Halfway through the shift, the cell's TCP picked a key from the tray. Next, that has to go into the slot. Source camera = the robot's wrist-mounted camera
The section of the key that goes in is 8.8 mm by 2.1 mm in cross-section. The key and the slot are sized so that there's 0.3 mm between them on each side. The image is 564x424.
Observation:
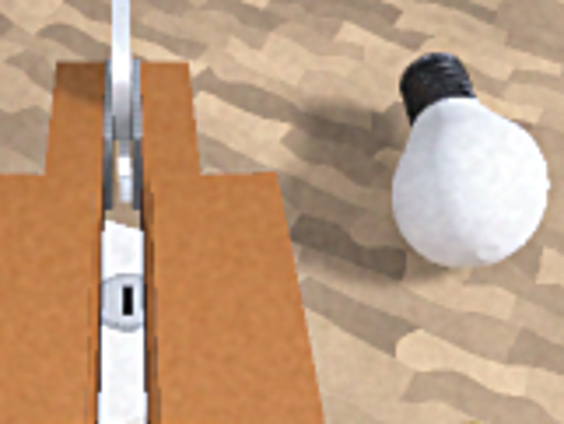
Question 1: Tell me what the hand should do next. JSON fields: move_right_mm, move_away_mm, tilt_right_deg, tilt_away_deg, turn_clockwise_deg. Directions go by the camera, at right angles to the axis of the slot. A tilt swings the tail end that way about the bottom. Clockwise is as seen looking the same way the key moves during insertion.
{"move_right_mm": -0.2, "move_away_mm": 0.1, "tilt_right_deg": 0, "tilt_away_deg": 0, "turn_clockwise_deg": 0}
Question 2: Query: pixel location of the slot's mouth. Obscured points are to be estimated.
(128, 300)
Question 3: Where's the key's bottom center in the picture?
(125, 196)
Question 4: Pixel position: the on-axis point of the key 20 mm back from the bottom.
(123, 131)
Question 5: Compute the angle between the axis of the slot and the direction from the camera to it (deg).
33
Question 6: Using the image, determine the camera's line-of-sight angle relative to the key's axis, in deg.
41
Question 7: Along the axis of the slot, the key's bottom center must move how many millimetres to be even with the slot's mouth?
41 mm
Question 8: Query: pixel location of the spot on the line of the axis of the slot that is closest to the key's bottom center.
(124, 196)
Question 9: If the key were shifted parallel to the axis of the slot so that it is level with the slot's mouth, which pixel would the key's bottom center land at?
(129, 300)
